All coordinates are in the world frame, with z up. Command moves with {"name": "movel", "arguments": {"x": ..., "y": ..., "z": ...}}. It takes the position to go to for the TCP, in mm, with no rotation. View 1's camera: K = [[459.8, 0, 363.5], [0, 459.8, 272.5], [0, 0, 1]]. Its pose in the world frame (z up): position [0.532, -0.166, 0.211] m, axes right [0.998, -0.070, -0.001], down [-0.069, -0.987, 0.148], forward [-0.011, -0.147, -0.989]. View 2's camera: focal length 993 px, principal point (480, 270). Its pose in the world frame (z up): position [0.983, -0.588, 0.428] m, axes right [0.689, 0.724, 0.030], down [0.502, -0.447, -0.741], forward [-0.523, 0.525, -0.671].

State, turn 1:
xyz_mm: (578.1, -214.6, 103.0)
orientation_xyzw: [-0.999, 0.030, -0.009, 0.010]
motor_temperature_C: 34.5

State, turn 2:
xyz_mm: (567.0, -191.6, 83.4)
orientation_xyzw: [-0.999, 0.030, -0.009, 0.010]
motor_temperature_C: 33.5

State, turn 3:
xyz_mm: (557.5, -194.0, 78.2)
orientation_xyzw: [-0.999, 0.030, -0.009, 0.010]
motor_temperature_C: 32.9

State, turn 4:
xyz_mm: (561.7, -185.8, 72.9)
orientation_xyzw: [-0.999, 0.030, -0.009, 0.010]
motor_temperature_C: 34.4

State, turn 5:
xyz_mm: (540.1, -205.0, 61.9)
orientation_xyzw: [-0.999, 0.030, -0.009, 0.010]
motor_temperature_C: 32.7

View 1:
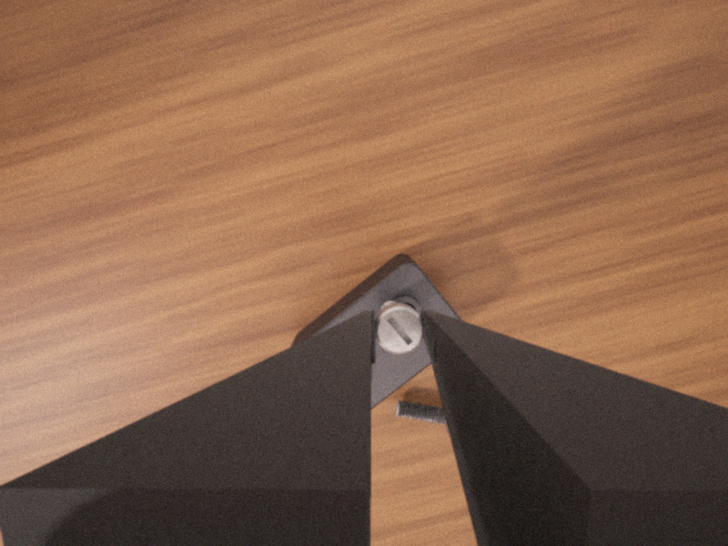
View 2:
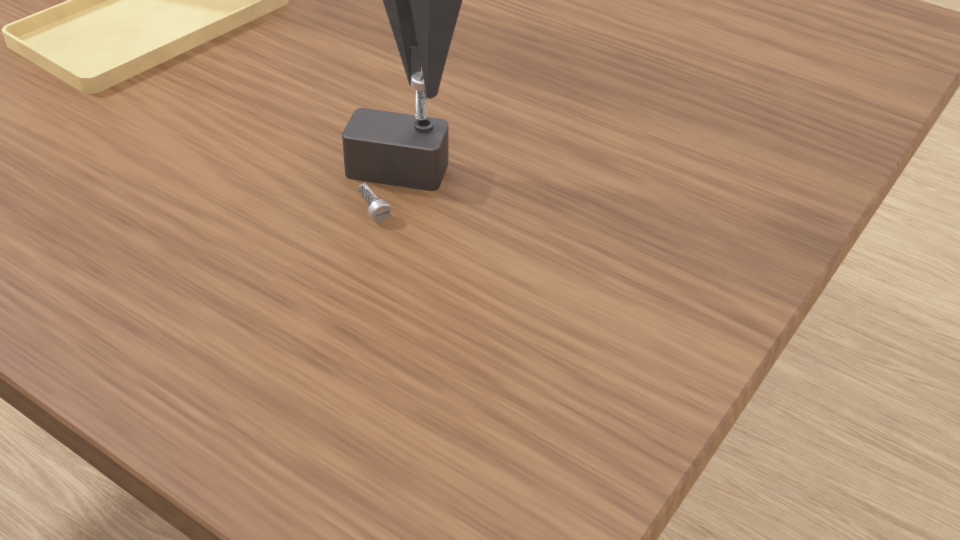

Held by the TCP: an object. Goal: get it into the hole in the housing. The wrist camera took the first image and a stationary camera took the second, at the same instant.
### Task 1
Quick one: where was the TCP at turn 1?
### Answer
(578.1, -214.6, 103.0)

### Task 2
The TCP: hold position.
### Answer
{"name": "movel", "arguments": {"x": 540.1, "y": -205.0, "z": 61.9}}

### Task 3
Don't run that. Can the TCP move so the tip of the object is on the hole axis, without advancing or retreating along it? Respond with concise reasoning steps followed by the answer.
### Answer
Now at (540.1, -205.0, 61.9)
Move by (5.6, -1.8, 0.0)
x: 540.1 + 5.6 = 545.7
y: -205.0 - 1.8 = -206.8
z: 61.9 + 0.0 = 61.9
Answer: {"name": "movel", "arguments": {"x": 545.7, "y": -206.8, "z": 61.9}}
